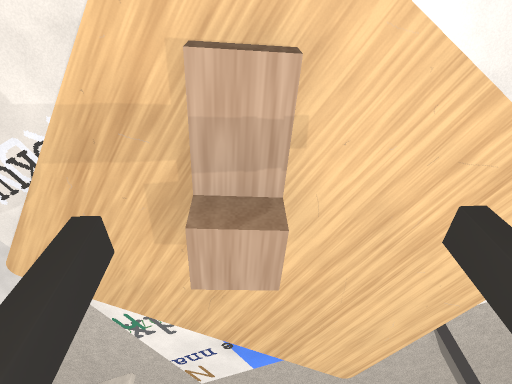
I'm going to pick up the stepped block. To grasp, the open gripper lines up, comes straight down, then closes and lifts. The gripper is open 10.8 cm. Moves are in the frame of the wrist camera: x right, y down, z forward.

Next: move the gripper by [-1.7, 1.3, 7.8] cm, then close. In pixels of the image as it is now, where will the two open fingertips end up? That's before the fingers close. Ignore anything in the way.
[145, 238] and [334, 233]

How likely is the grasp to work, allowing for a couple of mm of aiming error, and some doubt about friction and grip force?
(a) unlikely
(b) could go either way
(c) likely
c

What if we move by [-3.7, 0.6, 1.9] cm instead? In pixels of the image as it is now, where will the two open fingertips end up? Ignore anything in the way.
[32, 244] and [320, 235]

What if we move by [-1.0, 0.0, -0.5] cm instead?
[64, 237] and [427, 227]

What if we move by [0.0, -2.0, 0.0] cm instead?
[108, 171] and [450, 163]
